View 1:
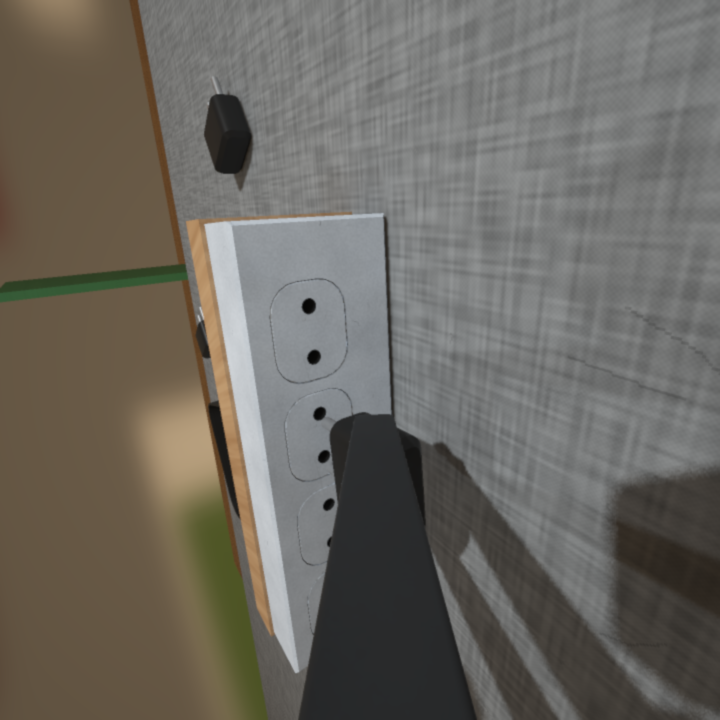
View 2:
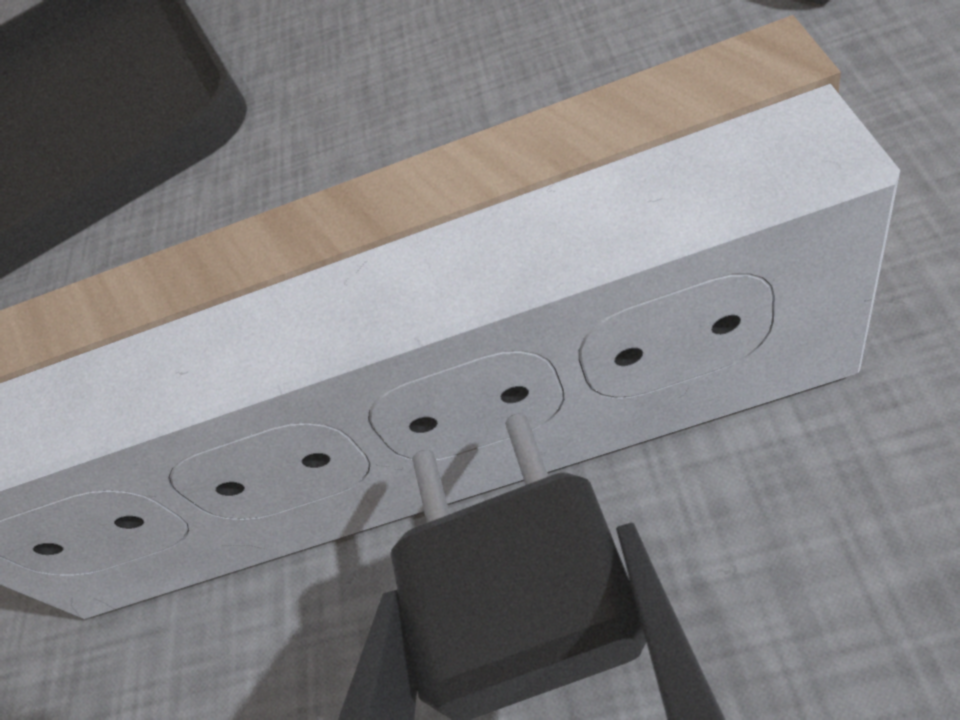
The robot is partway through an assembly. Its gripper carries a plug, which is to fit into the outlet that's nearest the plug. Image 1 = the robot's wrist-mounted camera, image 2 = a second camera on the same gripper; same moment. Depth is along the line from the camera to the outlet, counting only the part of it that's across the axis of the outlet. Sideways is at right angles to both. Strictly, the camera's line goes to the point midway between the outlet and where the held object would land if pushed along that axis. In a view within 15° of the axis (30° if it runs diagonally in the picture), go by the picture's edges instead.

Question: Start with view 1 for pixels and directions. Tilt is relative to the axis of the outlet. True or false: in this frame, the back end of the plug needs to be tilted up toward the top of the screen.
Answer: False
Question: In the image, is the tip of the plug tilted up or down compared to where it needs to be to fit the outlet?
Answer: down
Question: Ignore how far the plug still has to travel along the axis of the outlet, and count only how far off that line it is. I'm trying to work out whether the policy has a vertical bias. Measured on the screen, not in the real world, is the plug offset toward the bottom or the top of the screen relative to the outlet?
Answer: Bottom
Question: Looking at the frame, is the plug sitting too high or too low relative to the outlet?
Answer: Too low
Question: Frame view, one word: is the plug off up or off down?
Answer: down
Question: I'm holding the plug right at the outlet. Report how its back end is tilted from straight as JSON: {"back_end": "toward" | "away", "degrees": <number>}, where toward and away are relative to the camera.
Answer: {"back_end": "toward", "degrees": 4}
